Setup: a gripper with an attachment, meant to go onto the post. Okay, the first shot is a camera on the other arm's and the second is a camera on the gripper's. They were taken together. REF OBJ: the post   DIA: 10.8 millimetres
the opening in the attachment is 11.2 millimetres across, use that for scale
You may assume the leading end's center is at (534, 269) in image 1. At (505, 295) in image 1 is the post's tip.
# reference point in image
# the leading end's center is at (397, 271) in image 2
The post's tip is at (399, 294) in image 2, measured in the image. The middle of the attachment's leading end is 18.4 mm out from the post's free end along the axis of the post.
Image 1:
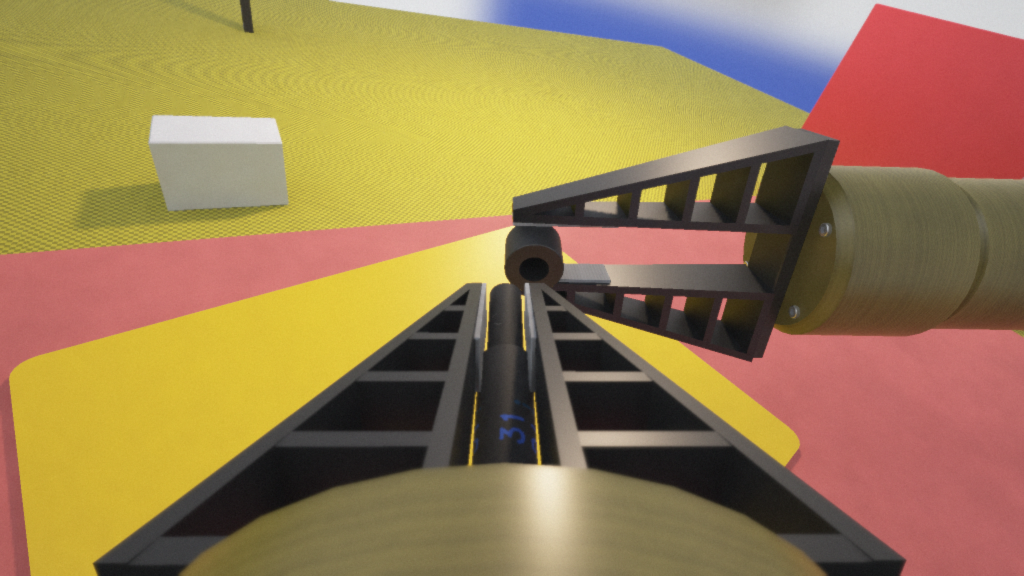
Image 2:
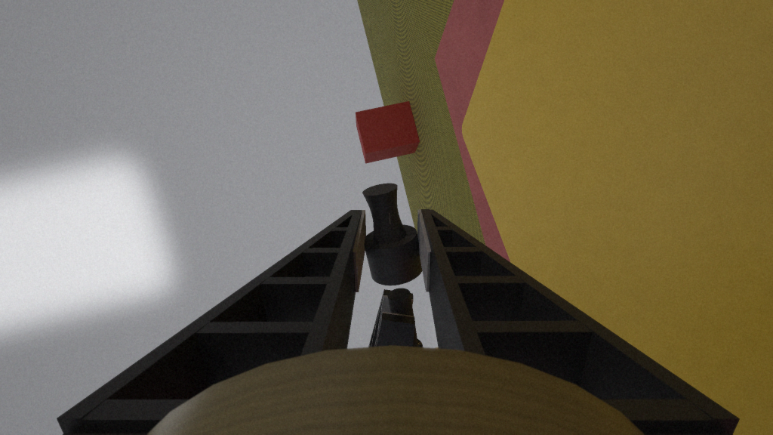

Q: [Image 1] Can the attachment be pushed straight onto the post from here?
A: No. Swing the attachment's back end 2 degrees to the far side, pivoting on its leading end. Move the attachment 10.5 mm left and 2.4 mm to the near side. Then push it straight on.

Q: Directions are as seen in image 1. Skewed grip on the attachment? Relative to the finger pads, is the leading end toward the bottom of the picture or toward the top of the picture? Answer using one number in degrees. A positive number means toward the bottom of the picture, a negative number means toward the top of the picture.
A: 10
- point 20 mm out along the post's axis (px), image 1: (505, 262)
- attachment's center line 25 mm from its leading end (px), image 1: (532, 233)
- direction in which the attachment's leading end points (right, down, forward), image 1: [-0.01, 0.63, -0.78]
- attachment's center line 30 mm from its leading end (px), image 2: (383, 206)
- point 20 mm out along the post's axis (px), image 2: (392, 256)
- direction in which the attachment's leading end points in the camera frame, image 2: [0.19, 0.91, 0.36]
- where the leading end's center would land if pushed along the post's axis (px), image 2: (403, 307)
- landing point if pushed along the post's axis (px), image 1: (536, 300)
